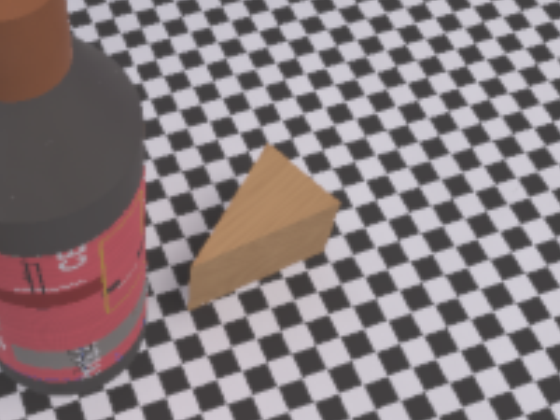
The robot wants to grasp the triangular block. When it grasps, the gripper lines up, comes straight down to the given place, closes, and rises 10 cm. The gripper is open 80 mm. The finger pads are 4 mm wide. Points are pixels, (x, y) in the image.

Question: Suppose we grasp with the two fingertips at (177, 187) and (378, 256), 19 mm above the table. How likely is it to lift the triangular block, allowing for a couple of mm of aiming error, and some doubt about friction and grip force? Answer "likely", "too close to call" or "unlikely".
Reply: likely
